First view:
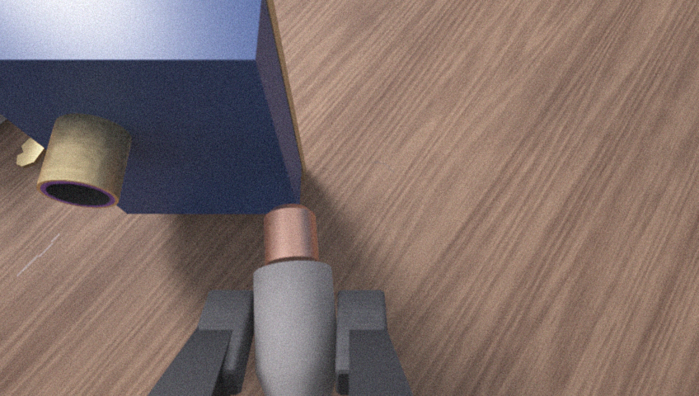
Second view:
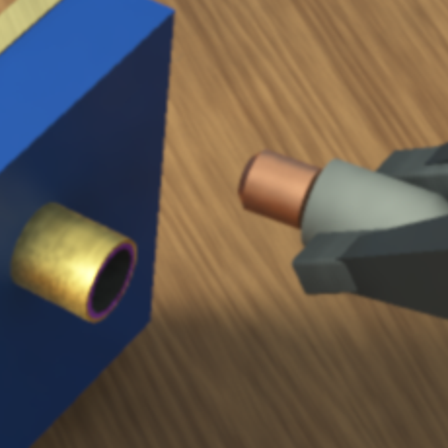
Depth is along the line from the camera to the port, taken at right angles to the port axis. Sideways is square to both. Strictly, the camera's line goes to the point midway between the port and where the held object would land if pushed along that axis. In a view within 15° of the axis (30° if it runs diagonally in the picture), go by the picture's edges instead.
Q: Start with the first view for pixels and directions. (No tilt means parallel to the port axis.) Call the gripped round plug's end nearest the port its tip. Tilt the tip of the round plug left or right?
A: Right
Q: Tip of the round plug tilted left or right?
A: Left
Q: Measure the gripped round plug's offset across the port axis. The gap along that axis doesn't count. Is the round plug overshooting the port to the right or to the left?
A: right
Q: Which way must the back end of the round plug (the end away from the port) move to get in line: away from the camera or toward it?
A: Away from the camera
